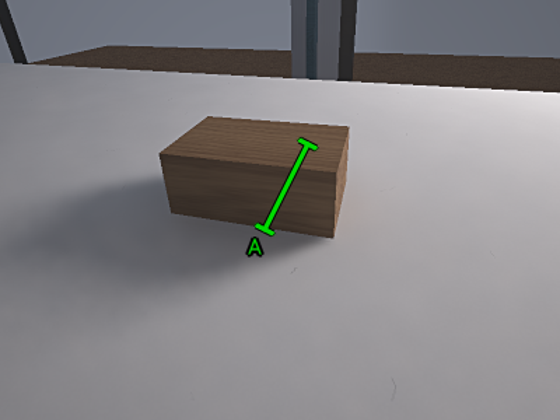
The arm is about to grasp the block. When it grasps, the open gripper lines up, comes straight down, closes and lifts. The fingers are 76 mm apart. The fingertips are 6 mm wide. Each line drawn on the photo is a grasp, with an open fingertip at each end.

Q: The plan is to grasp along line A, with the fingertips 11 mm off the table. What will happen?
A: It's held firmly, and lifts cleanly.
